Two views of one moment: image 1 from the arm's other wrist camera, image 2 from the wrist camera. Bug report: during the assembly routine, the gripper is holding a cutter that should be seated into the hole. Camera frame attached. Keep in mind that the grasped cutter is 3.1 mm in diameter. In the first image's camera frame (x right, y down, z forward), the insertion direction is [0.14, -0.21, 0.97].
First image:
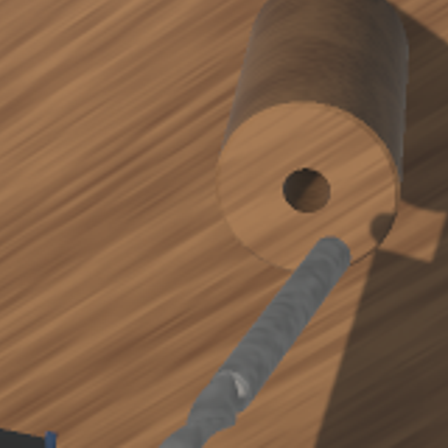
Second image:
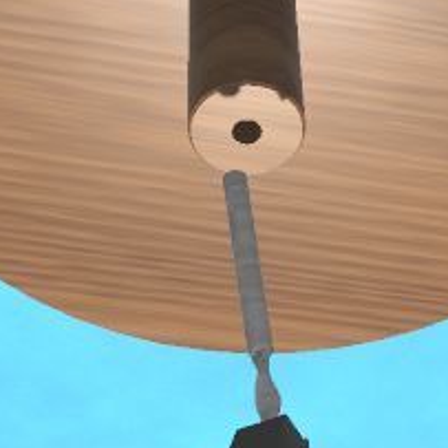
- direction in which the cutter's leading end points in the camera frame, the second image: [-0.14, -0.92, 0.37]
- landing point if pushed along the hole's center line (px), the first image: (340, 193)
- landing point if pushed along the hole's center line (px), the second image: (232, 119)

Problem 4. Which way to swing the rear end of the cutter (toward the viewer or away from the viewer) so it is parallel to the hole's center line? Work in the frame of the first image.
away
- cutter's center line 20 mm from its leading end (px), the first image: (254, 359)
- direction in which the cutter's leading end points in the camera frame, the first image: [0.36, -0.13, 0.92]
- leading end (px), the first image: (333, 253)
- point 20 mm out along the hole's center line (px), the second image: (250, 238)

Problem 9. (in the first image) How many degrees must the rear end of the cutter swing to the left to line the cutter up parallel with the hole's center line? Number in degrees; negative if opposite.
-13

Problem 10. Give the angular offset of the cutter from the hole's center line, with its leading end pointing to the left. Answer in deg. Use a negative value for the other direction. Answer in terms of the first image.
-13
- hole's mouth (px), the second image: (246, 132)
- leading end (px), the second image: (234, 175)
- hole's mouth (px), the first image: (306, 190)
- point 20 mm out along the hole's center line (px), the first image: (288, 305)

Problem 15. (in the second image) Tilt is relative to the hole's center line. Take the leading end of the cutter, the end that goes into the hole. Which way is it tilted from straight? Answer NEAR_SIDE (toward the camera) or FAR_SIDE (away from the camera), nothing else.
NEAR_SIDE
